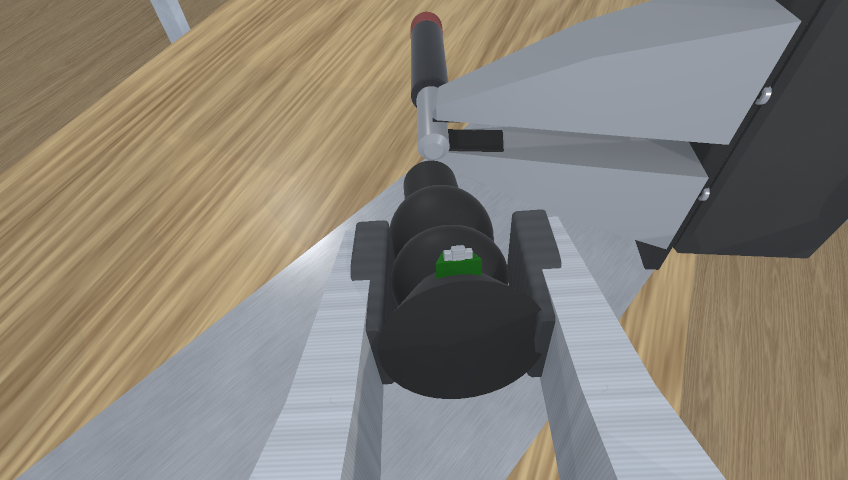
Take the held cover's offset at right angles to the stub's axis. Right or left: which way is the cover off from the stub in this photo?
It's off to the left.
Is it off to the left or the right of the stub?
left
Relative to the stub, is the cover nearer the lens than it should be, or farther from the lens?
Nearer
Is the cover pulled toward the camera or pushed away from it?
pulled
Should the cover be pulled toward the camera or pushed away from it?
pushed
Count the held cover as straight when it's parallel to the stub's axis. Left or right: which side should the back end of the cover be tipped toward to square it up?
Left
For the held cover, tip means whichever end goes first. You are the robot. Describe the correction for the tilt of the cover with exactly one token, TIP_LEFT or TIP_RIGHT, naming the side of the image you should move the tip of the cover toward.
TIP_RIGHT
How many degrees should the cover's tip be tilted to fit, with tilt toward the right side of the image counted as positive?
4°
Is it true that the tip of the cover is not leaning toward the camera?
Yes
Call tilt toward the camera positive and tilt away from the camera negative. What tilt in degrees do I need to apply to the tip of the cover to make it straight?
+13°
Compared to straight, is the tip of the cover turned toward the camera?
No
